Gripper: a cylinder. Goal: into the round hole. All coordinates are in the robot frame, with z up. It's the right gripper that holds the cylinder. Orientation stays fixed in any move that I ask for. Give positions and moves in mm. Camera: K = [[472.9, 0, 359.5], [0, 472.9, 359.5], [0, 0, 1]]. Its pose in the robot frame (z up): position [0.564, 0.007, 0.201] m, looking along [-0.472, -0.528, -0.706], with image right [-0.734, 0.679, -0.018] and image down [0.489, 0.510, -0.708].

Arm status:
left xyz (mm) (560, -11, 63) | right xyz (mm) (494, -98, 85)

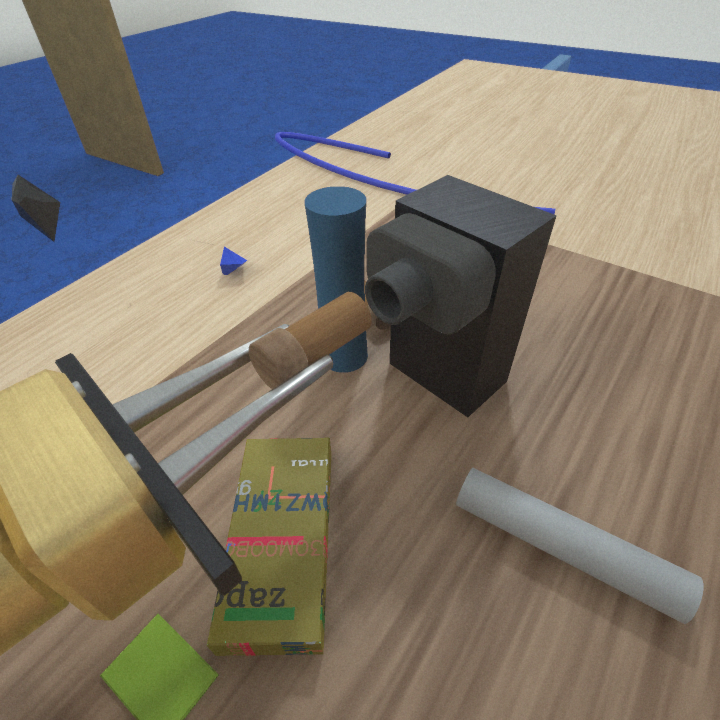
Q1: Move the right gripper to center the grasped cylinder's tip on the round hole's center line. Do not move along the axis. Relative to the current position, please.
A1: (0, 1, -2)
